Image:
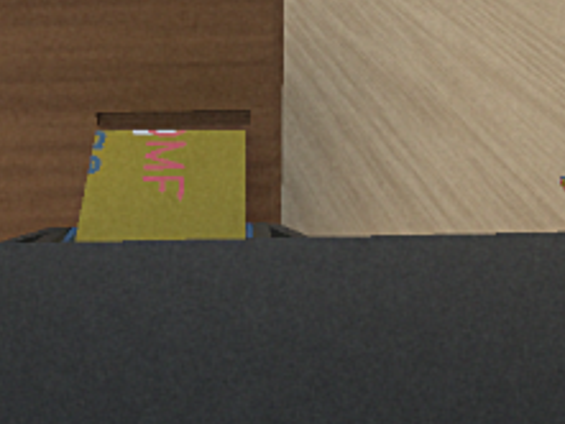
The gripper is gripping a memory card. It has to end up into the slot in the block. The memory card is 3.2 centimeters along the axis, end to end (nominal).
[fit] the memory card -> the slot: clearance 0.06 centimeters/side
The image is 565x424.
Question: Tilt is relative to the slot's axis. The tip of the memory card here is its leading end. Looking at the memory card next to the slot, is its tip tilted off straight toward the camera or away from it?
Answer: Its tip is tilted off toward the camera.
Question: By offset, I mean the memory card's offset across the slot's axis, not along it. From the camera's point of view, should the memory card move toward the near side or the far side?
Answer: Toward the near side.
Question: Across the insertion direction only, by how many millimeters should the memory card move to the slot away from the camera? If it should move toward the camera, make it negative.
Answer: -1.4 mm
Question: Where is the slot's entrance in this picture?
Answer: [173, 119]
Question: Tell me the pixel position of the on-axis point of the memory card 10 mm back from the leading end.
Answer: [166, 185]
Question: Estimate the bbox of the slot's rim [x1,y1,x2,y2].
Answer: [95, 109, 251, 128]
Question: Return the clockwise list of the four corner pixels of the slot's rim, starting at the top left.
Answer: [95, 112], [250, 109], [251, 125], [98, 128]
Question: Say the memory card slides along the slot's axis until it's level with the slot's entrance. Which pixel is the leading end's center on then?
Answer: [172, 125]
